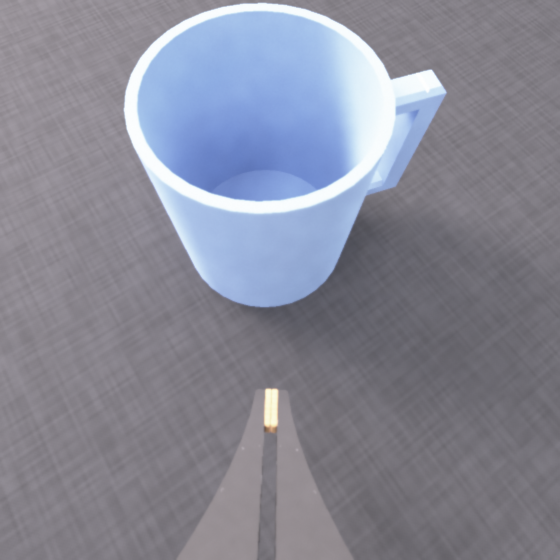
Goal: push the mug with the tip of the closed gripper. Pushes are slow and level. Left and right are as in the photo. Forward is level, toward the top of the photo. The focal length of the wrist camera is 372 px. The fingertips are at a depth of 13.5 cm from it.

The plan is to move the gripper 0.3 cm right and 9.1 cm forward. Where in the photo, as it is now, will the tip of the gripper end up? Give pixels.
[279, 180]

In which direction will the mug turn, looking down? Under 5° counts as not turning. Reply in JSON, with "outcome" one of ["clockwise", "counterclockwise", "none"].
{"outcome": "none"}

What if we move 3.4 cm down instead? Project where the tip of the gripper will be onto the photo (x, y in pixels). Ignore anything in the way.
[271, 397]

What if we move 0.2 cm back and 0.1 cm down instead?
[271, 397]
